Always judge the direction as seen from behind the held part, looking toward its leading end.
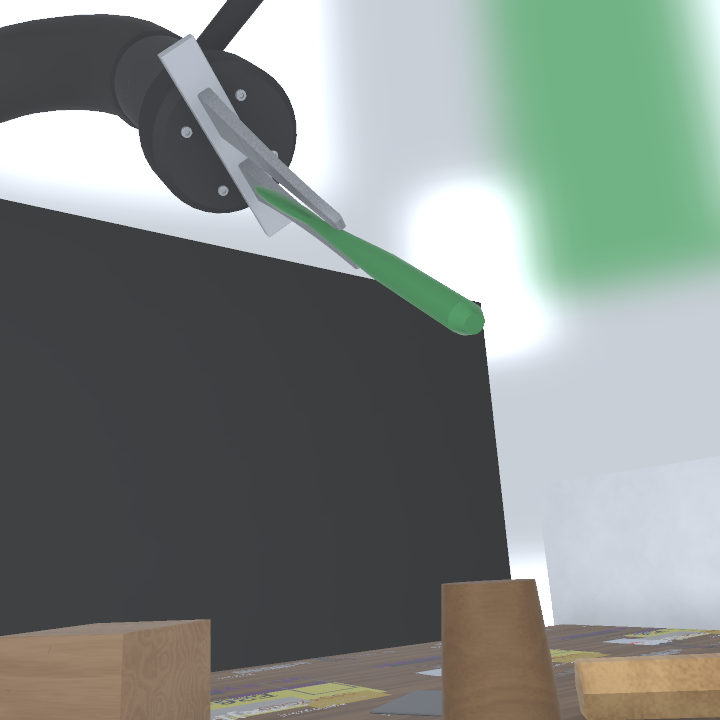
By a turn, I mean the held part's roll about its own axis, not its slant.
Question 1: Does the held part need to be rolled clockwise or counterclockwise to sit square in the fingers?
Counterclockwise
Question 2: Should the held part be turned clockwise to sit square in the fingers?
No
